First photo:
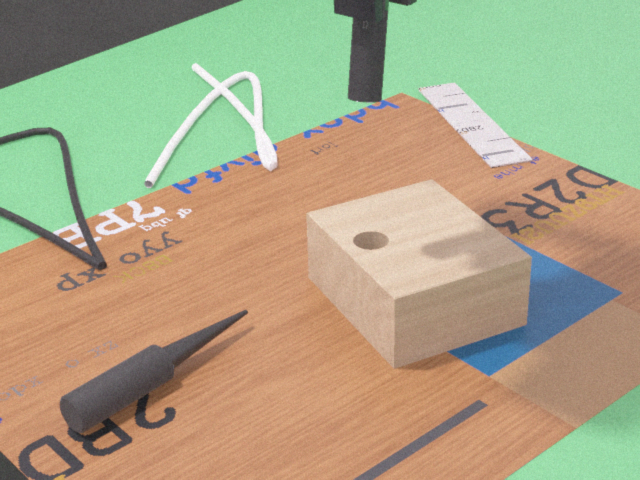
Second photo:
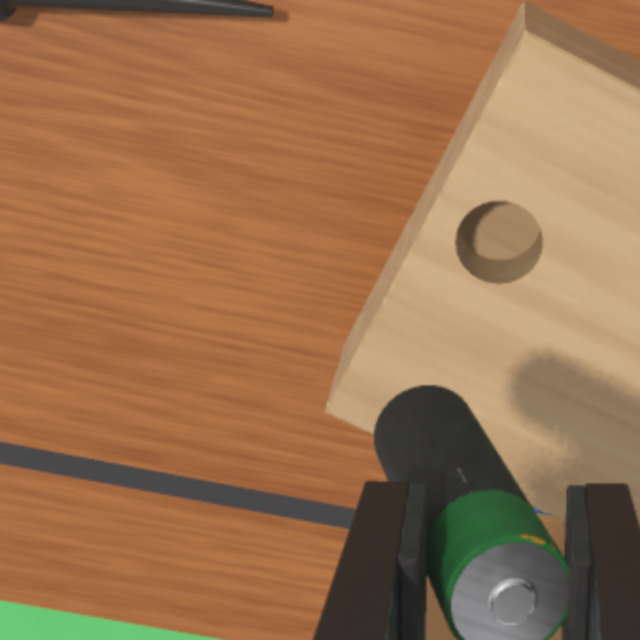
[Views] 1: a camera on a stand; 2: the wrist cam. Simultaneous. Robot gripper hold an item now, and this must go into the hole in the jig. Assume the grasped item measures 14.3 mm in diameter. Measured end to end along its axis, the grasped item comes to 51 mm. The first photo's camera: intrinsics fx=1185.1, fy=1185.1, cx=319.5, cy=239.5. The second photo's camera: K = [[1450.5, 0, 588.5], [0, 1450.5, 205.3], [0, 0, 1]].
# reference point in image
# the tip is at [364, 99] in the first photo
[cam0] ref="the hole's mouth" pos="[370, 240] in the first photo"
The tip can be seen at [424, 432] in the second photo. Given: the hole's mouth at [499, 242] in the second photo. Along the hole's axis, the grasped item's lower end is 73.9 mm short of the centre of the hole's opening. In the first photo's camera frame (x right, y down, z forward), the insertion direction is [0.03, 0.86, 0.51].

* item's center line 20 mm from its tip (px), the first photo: [367, 51]
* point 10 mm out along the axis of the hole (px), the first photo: [370, 221]
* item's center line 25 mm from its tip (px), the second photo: [461, 504]
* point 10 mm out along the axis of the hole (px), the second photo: [498, 259]
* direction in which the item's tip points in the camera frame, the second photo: [-0.29, -0.21, 0.93]
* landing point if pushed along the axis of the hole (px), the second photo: [447, 261]
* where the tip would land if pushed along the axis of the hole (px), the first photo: [365, 252]
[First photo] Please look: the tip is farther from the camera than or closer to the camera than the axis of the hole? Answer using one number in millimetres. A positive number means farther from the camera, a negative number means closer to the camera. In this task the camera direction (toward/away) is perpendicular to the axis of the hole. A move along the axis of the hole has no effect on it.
-10.1
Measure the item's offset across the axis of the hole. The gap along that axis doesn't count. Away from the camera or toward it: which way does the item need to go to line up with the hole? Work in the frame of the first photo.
away
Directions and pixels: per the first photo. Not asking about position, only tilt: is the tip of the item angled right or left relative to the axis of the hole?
left
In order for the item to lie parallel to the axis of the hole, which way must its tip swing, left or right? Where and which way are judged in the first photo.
right
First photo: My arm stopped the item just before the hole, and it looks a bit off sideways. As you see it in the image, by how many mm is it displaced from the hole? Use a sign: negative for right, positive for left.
+2.4 mm
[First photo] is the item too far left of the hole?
yes
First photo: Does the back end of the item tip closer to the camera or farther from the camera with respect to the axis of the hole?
farther
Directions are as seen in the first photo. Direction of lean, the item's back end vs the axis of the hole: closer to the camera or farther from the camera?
farther
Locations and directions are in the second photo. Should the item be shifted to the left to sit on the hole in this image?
No
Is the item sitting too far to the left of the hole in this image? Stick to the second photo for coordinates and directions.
Yes
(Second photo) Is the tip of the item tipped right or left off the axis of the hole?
left
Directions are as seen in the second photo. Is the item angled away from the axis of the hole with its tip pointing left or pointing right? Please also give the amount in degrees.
13.5 degrees left
